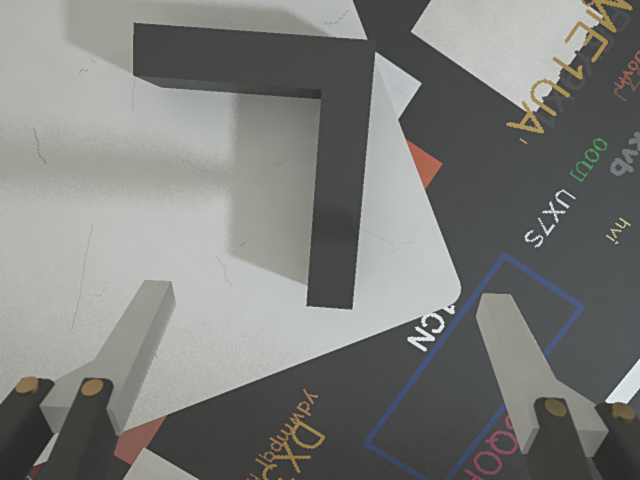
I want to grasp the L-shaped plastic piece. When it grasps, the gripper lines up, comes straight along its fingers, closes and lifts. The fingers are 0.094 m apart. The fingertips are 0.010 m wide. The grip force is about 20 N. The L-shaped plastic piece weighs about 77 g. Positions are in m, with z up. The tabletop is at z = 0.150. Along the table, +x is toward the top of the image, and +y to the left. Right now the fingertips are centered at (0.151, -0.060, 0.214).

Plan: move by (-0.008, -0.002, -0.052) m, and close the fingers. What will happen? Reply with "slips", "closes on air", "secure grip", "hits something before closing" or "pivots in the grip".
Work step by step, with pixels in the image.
Open fingertips: (221, 276) and (445, 285)
Their height above the table: 0.012 m
Way in: clear.
The fingers overlap it by 0.018 m from their tips.
Width at the pads: 0.017 m
Once gripped, the pads press on it head-on.
Weight: about 77 g
Center of mass: (297, 132)
The pads can hold that.
Answer: secure grip
